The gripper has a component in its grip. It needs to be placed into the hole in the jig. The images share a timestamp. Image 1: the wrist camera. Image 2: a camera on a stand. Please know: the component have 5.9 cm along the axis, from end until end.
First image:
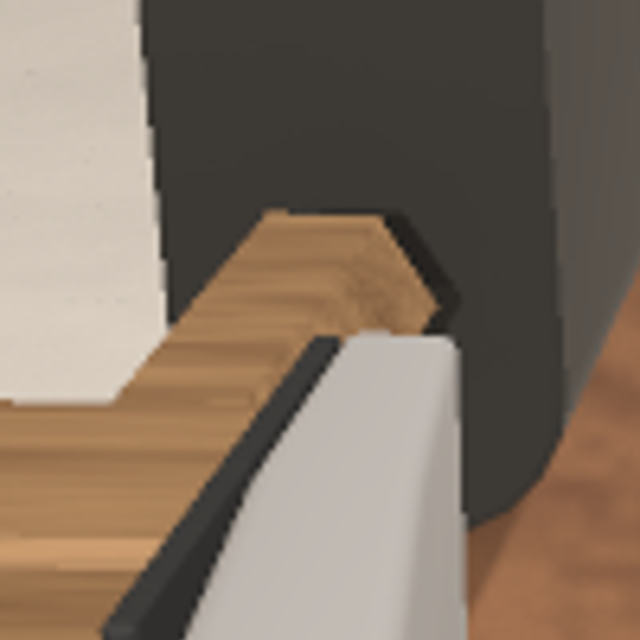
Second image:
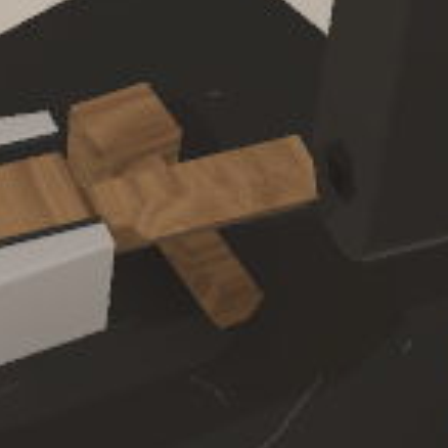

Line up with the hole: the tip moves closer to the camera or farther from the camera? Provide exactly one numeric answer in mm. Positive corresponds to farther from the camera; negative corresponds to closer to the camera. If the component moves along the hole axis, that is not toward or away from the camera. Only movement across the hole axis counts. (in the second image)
1.8
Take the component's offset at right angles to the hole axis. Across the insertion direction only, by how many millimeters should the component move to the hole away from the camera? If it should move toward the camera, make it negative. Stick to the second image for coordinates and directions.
+1.8 mm
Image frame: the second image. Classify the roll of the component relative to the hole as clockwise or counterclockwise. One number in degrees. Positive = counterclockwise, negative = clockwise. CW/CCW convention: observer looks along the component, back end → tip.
-2
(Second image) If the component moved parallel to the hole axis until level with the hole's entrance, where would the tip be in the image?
(342, 160)
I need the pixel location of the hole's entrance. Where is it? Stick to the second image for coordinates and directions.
(340, 169)
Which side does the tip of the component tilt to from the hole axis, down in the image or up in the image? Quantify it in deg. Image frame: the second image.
0 degrees
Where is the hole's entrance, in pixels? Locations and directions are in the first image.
(355, 300)
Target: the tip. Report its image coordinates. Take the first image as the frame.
(327, 303)
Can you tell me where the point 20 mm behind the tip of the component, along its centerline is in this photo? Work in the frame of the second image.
(193, 197)
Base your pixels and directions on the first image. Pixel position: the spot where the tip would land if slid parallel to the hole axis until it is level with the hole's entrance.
(354, 266)
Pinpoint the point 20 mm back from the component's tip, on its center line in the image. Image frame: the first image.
(243, 421)
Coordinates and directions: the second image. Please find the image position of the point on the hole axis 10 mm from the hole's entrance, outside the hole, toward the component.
(287, 182)
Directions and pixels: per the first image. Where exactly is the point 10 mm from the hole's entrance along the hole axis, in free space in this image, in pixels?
(319, 351)
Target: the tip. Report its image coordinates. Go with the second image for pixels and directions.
(301, 170)
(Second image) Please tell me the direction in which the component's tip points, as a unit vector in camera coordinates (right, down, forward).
[0.93, -0.25, 0.25]
